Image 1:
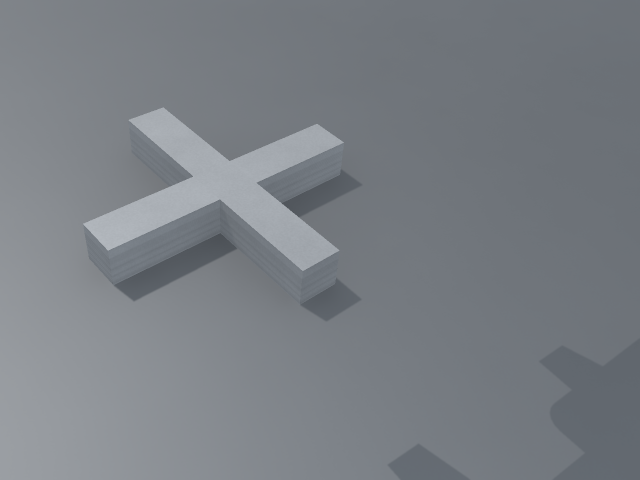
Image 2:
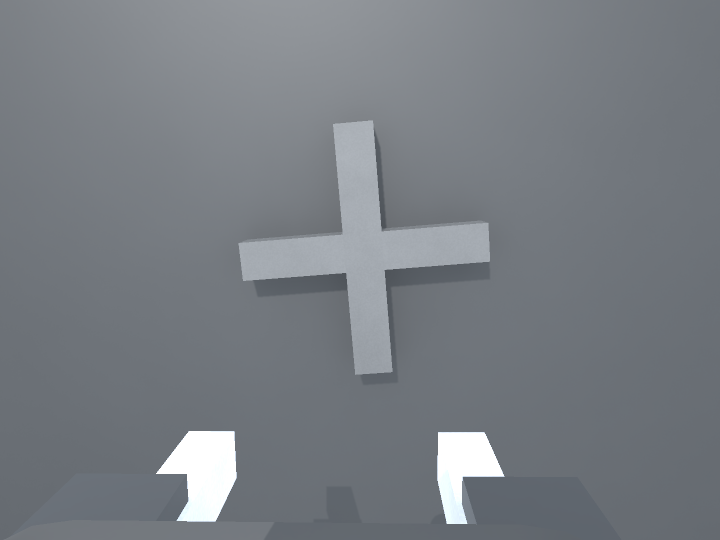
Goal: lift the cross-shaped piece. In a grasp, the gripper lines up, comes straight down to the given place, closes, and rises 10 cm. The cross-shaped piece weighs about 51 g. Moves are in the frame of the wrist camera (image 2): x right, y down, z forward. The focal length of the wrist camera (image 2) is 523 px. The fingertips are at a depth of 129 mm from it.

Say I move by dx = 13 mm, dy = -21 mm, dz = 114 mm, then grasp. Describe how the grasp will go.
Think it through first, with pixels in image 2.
Open fingertips: (321, 322) and (428, 322)
Their height above the table: 6 mm
Way in: clear.
The fingers overlap it by 11 mm from their tips.
Width at the pads: 17 mm
Once gripped, the pads press on it head-on.
Weight: about 51 g
Center of mass: (364, 250), 35 mm horizontally from the middle of where it's gripped
The pads can hold that.
Answer: It's held firmly, and lifts cleanly.

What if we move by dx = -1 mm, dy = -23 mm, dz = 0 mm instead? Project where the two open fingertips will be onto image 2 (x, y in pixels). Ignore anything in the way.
(230, 362) and (432, 362)

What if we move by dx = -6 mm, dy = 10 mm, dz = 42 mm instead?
(246, 439) and (398, 440)

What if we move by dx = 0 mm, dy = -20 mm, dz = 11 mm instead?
(245, 364) and (431, 364)

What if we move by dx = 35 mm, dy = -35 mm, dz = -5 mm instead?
(377, 313) and (590, 313)

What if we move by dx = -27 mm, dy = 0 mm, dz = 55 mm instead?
(197, 399) and (338, 400)

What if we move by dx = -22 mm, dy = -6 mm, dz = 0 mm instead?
(145, 431) and (346, 432)

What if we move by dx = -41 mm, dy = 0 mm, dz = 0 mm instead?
(69, 454) and (270, 455)
